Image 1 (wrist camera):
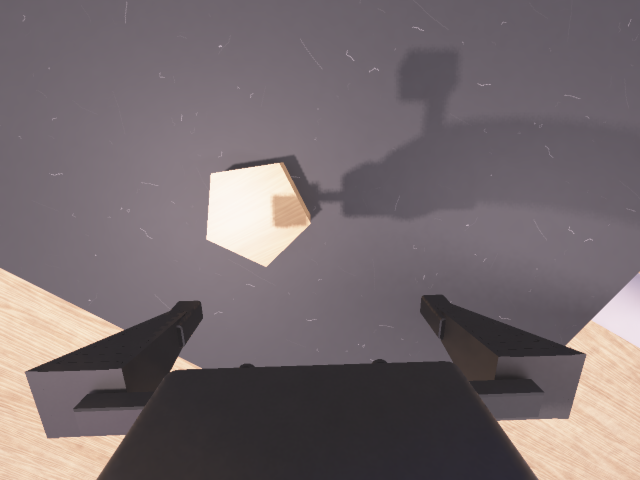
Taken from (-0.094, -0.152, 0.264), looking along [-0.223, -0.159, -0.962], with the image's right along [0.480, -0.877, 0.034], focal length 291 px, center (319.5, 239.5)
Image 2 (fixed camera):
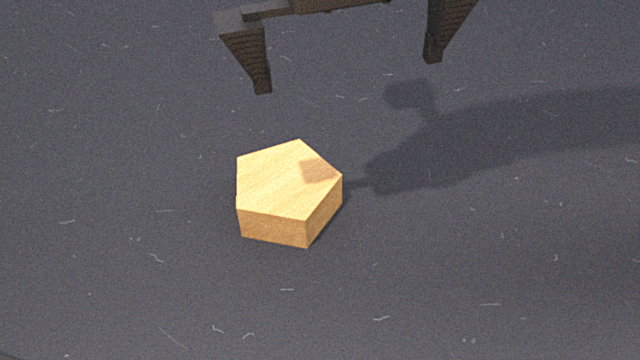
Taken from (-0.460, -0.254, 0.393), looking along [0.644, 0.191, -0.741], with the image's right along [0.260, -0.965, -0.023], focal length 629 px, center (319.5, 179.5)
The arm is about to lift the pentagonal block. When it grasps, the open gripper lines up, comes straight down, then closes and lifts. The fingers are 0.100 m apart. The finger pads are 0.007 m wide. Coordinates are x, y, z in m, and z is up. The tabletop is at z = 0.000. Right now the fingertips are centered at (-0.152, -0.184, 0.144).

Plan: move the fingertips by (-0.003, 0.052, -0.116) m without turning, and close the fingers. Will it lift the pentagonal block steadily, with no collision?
Yes.

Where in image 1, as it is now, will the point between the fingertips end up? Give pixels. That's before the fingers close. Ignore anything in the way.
(253, 213)

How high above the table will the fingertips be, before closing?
0.027 m
